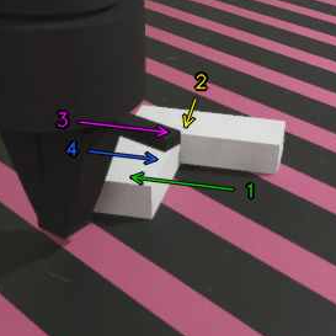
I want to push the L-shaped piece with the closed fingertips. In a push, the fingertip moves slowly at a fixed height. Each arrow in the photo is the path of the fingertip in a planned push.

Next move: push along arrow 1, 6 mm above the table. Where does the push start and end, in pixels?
From [233, 189] to [132, 177]

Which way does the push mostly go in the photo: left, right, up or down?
left

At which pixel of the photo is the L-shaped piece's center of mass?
[181, 150]

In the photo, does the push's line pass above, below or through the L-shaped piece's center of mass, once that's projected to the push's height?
Below it

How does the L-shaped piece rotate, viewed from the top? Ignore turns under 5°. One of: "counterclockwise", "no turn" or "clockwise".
clockwise
